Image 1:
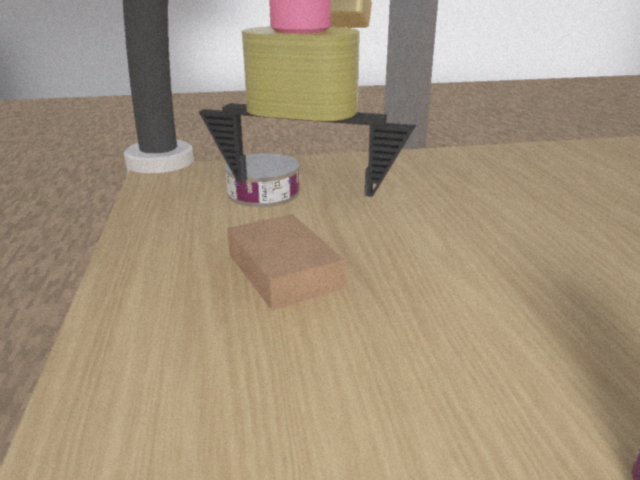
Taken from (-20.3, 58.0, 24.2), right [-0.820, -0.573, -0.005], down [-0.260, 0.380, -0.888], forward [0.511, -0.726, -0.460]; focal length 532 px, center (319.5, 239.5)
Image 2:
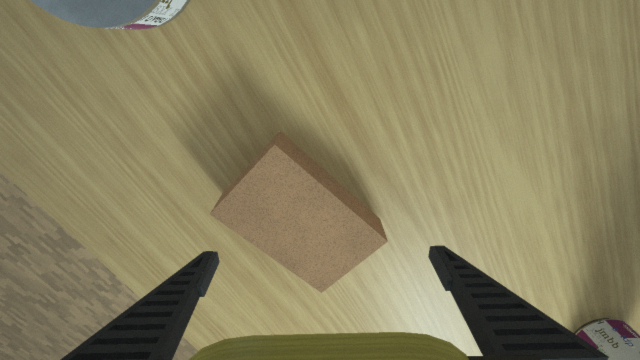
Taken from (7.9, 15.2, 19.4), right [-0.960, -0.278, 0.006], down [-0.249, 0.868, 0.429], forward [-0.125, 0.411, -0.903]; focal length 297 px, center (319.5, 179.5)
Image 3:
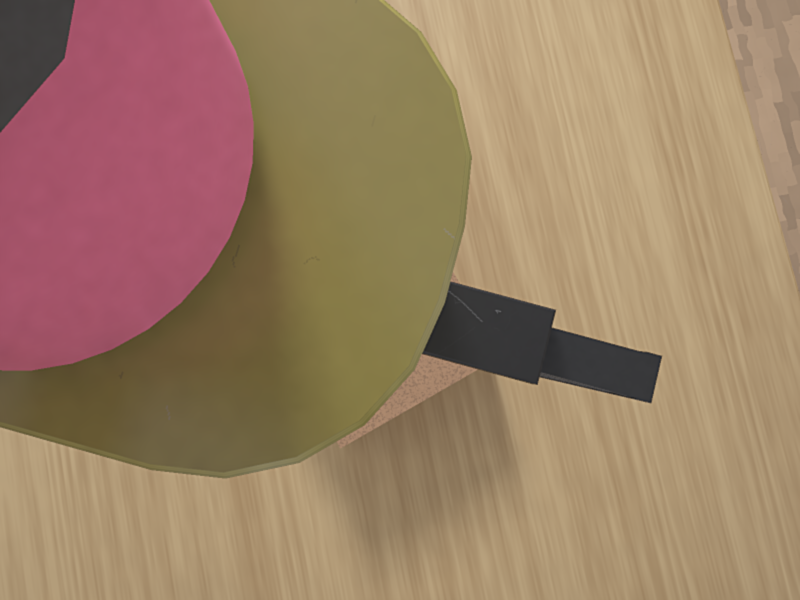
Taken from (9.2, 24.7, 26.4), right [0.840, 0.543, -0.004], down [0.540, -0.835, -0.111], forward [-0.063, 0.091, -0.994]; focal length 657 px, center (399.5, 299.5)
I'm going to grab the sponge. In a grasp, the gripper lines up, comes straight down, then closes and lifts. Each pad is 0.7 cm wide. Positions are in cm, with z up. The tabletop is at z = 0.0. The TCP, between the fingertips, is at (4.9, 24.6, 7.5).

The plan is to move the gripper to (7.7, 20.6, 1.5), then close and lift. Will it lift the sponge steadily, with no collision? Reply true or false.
false

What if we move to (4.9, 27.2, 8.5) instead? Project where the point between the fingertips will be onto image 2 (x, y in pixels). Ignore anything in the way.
(308, 305)

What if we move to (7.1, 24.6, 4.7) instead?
(286, 214)
